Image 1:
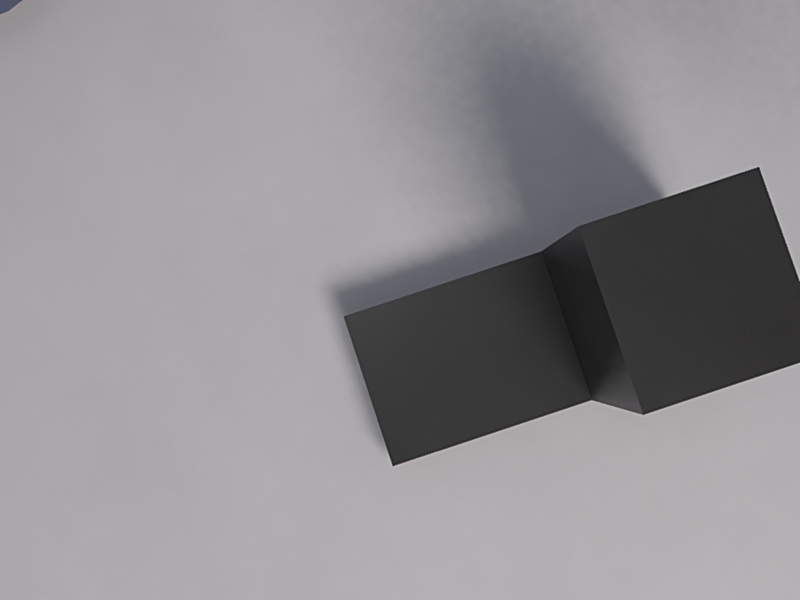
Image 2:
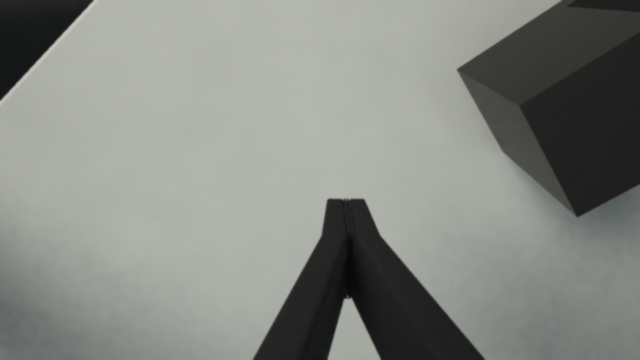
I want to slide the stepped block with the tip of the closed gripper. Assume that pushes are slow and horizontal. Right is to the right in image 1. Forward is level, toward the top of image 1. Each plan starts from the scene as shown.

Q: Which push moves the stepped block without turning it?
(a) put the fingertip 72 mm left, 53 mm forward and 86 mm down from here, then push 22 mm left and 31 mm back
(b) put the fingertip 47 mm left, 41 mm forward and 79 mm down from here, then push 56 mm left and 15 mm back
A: (a)

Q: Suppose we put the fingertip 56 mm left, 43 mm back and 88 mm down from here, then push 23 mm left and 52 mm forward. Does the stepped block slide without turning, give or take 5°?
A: No.
